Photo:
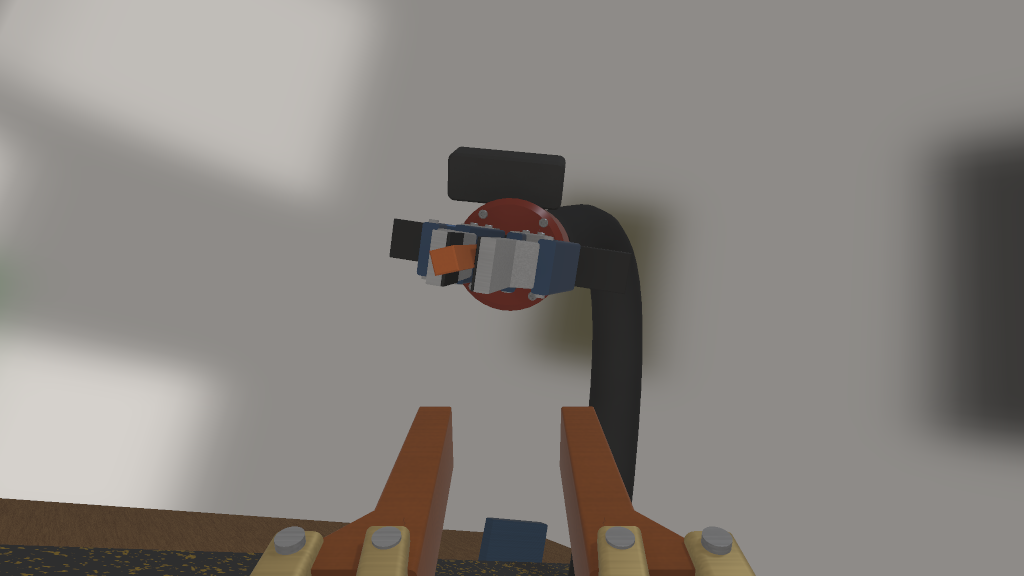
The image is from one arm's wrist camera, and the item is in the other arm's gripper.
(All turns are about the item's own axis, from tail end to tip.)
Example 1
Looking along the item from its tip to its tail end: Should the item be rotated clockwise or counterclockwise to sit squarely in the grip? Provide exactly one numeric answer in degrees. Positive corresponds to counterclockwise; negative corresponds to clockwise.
-21
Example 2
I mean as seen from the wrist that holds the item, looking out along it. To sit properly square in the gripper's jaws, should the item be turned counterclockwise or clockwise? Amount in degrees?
counterclockwise, 21°
